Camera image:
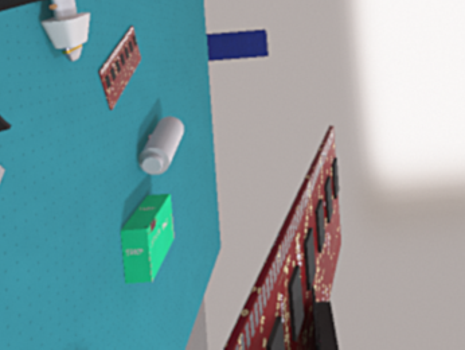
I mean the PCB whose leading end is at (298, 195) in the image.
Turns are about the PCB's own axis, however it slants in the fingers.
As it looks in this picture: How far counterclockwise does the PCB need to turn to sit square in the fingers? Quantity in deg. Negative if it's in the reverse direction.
15.1
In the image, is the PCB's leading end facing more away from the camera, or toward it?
Toward
